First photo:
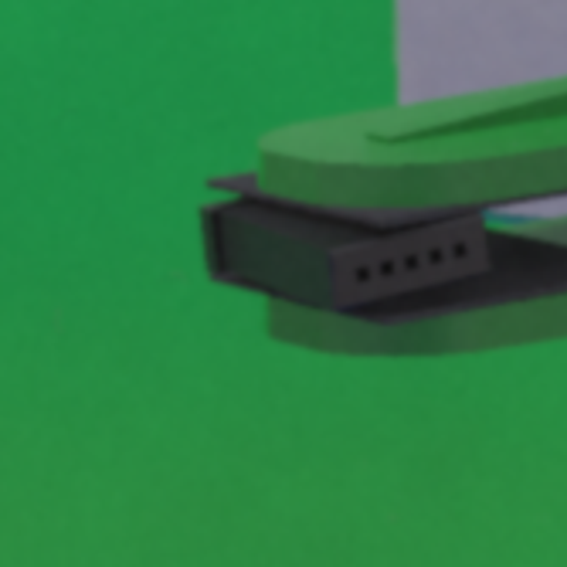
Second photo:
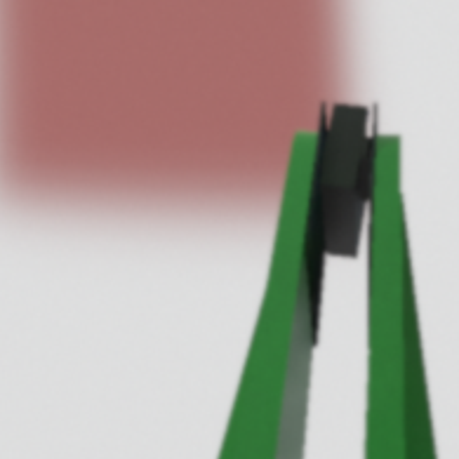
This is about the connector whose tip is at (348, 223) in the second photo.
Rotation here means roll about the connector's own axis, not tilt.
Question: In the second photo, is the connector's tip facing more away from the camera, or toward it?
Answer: Away
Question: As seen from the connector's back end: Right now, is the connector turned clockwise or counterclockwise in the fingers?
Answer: Clockwise
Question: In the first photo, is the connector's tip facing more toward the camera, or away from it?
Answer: Toward
